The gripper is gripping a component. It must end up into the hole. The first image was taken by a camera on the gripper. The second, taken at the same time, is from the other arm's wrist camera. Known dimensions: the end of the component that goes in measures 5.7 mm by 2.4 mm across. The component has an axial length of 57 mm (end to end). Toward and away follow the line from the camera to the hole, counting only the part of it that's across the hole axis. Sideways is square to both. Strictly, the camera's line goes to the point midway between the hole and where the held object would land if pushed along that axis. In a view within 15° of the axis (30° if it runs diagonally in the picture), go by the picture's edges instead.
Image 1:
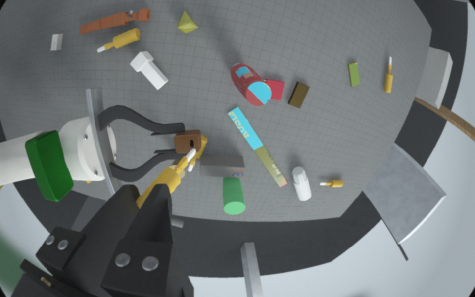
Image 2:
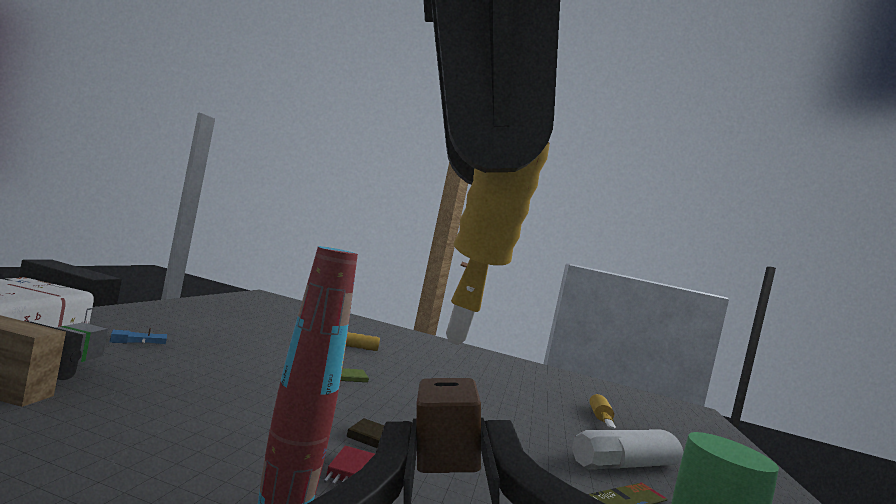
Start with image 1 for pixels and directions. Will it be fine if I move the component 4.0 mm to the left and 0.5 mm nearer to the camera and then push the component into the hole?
Not yet. Tilt the component's tail end 18° to the right and 25° nearer to the camera, pivoting on its tip. Turn it 14° anticlockwise, as seen from its tail end. Then make that move, and push it straight in.
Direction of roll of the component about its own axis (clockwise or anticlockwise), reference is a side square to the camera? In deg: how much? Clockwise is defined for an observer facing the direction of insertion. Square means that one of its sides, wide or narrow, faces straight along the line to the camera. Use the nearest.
Unclear from this view: somewhere between 14° anticlockwise and 48° anticlockwise. A closer look or another angle would help.
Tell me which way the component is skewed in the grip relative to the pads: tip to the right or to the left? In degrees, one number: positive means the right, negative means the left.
+28
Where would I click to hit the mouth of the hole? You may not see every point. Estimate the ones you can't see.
(191, 143)
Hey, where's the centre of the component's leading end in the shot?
(194, 150)
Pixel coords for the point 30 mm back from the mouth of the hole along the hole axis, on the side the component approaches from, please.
(185, 159)
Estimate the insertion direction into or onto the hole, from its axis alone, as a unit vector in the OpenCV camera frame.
[-0.12, -0.35, 0.93]
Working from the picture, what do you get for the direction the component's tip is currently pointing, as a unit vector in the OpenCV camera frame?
[0.33, -0.55, 0.77]
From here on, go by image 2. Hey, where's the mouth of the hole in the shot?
(446, 384)
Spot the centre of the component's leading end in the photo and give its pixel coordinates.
(453, 342)
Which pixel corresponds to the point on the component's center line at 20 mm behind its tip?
(473, 280)
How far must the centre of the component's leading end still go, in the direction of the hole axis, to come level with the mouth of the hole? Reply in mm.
10.3 mm
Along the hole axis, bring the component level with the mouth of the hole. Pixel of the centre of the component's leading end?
(454, 380)
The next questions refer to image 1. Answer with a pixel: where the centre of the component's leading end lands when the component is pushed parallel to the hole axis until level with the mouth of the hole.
(196, 145)
